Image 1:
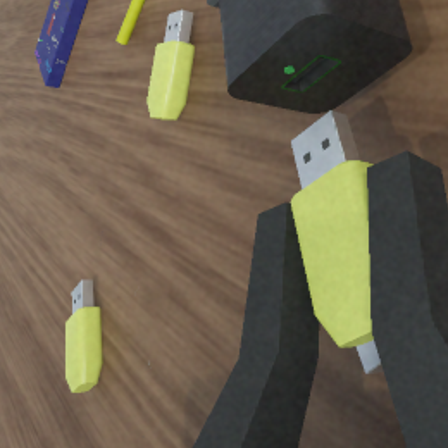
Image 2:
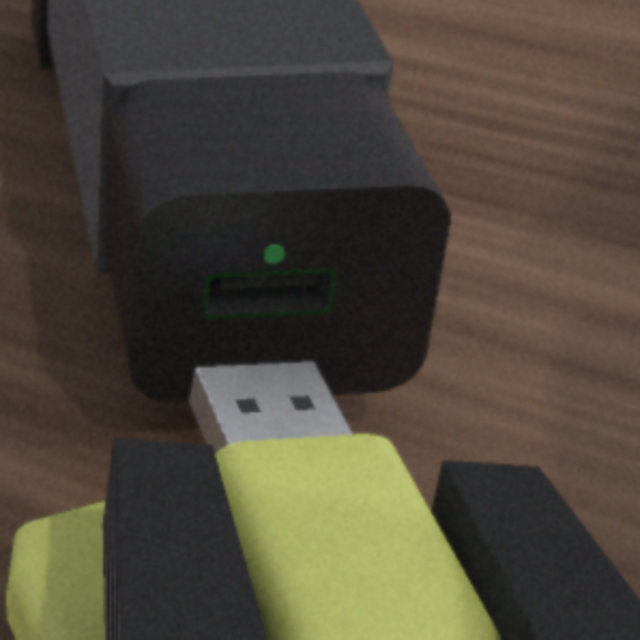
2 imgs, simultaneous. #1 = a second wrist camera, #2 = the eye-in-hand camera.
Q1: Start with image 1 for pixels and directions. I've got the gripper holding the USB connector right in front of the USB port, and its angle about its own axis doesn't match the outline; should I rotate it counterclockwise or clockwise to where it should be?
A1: Rotate it 6° counterclockwise.

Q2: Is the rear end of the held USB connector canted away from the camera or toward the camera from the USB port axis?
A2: Toward

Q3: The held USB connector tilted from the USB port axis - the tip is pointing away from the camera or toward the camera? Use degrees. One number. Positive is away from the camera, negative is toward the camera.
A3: 5

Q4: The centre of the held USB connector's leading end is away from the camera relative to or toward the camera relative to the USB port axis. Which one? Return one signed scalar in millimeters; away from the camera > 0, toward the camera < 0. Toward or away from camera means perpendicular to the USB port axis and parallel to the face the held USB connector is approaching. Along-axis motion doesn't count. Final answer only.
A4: 4.6

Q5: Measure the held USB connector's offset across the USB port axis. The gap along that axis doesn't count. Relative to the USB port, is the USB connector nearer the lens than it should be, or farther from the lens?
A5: Farther

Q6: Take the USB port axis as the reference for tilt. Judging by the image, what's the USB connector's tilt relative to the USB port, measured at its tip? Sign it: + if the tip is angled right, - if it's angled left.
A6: -4°

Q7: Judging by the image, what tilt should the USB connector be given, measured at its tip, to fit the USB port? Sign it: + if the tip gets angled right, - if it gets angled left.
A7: 4°
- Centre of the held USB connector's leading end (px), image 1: (318, 127)
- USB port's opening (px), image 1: (310, 74)
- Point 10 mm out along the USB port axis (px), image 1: (318, 120)
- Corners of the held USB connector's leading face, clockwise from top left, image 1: (290, 140), (330, 109), (347, 114), (306, 144)
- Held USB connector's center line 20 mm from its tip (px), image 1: (343, 223)
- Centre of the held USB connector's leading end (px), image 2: (251, 380)
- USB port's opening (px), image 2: (269, 293)
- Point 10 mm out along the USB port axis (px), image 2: (292, 361)
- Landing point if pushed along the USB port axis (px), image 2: (231, 317)
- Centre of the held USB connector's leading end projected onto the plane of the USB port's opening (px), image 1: (310, 86)

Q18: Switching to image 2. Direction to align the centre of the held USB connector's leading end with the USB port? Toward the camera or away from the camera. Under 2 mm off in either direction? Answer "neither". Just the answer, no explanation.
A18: neither

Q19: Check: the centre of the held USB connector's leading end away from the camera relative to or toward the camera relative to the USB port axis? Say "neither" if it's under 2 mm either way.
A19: neither

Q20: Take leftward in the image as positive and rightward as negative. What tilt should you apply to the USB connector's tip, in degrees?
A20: -6°
